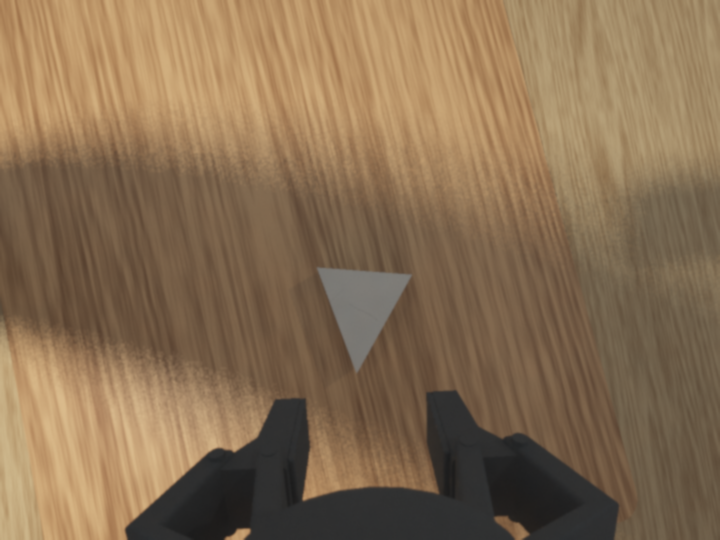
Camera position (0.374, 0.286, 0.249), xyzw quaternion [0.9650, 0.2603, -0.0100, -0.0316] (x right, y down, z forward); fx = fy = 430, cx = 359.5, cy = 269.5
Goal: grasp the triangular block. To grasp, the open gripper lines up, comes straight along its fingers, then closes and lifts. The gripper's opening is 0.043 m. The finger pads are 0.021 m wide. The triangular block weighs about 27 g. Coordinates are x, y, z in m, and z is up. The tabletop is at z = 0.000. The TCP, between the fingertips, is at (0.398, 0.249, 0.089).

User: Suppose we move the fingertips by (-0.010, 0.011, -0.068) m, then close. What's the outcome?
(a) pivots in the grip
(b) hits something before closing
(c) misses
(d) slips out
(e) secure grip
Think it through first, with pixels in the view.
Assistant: Open fingertips: (319, 356) and (401, 352)
Their height above the table: 0.021 m
Way in: clear.
The fingers overlap it by 0.004 m from their tips.
They meet a corner or a slope.
That's too steep for friction to hold.
Answer: d

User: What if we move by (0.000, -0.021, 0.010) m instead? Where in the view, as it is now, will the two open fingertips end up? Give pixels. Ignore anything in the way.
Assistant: (273, 485) and (400, 479)

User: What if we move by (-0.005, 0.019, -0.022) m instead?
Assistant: (328, 361) and (431, 356)

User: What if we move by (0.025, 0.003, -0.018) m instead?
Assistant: (370, 435) and (476, 430)

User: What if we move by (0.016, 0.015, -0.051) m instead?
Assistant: (365, 381) and (454, 377)

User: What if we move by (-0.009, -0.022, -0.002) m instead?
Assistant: (257, 461) and (373, 455)

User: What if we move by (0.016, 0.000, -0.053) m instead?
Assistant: (349, 408) and (437, 403)
